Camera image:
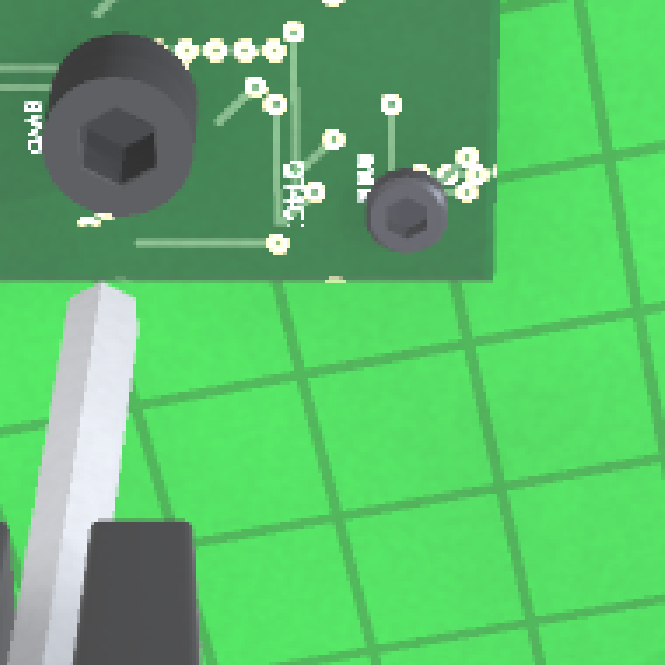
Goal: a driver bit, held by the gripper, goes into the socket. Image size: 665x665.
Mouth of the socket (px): (117, 148)
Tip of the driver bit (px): (104, 313)
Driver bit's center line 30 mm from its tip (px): (58, 615)
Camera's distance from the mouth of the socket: 19.5 cm
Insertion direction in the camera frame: [0.00, -0.59, 0.81]
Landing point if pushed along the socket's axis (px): (120, 197)
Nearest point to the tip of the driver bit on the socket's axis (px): (101, 262)
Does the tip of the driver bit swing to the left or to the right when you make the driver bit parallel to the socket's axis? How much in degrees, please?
0°
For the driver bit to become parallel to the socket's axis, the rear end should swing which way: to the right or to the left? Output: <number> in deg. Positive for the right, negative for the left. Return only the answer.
0
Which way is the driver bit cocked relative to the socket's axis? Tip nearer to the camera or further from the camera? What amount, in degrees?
0°
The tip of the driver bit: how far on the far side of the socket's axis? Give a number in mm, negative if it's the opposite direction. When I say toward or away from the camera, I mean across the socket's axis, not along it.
3.2
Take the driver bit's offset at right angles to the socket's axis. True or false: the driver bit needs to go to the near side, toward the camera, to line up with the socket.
True
